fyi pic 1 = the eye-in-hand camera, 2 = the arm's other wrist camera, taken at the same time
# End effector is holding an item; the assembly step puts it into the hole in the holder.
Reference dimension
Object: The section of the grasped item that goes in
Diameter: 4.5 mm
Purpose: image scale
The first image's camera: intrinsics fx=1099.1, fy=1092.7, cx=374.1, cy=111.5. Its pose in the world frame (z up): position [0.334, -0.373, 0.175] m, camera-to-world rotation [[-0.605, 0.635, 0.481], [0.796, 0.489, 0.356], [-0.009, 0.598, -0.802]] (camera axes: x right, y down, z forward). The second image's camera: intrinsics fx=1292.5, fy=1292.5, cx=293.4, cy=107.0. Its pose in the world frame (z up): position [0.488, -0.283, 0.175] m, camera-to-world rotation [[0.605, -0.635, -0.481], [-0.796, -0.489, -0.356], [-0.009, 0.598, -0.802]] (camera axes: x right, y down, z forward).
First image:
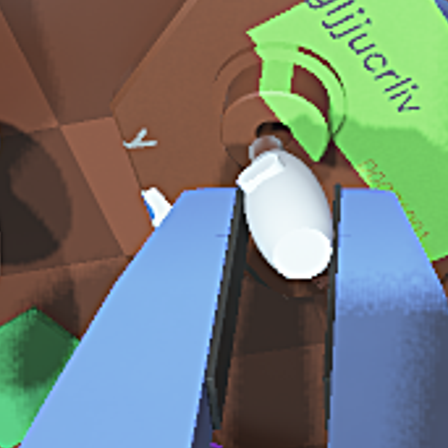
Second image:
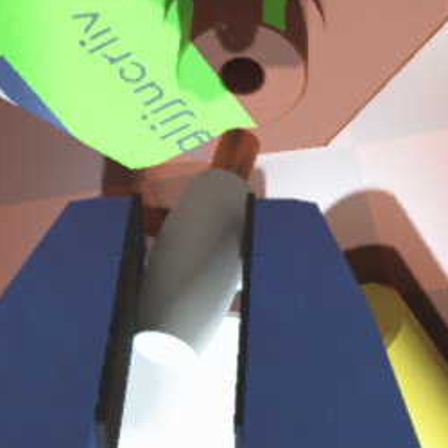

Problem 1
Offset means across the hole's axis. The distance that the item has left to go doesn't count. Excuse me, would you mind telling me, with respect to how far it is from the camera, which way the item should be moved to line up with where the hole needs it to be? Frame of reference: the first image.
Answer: Farther from the camera
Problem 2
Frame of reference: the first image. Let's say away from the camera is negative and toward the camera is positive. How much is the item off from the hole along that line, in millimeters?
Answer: +3 mm
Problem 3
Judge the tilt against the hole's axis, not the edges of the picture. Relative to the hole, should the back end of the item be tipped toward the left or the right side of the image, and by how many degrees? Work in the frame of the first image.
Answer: Toward the left side, 12 degrees
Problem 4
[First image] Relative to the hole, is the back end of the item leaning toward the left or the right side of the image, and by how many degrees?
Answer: Toward the right side, 12 degrees
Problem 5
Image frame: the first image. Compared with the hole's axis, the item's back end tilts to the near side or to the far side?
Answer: near side
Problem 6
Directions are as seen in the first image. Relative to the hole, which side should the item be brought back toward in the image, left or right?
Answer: Right
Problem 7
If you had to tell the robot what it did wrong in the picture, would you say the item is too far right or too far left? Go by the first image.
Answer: I'd say it's too far left.
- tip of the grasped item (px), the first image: (266,150)
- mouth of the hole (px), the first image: (273,136)
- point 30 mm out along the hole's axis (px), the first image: (252,296)
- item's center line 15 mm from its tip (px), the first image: (284,204)
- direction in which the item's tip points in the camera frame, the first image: [-0.23, -0.39, 0.89]
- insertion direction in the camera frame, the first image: [0.01, -0.60, 0.80]
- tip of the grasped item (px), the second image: (241,140)
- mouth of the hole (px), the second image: (241,76)
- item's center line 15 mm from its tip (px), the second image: (200,252)
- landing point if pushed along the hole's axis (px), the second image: (243,100)
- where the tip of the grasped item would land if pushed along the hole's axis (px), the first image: (271,116)
